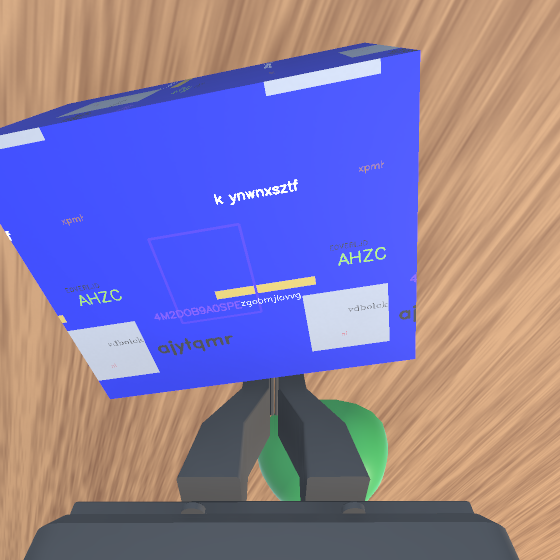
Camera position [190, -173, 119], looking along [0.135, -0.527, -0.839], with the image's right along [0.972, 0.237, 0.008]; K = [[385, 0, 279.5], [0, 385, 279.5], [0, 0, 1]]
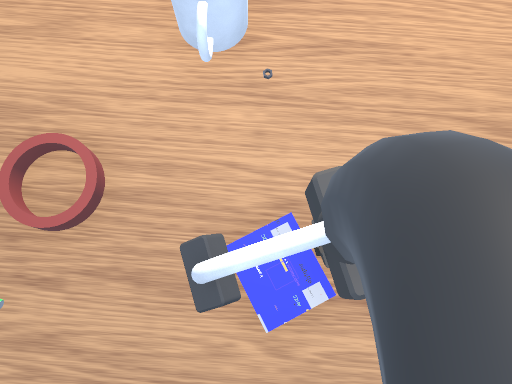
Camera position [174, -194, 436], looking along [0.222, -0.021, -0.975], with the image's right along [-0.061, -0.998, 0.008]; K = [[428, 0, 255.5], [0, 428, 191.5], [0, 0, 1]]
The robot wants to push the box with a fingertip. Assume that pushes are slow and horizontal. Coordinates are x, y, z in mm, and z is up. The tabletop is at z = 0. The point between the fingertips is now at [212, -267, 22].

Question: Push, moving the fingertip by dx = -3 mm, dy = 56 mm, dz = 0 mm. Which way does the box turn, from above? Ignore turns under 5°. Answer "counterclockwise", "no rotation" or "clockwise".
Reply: counterclockwise

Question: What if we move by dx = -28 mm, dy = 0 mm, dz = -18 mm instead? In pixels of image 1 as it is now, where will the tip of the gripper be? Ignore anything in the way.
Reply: [203, 312]

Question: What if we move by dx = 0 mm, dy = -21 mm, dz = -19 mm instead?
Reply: [263, 361]
